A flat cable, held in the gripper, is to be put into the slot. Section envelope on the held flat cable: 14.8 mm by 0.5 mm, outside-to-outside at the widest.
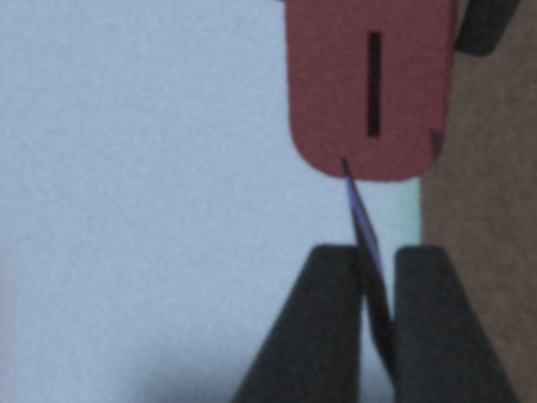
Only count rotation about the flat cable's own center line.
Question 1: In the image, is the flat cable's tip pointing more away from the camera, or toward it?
Away
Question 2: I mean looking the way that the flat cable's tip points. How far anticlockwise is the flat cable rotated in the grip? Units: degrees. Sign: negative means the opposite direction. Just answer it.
17
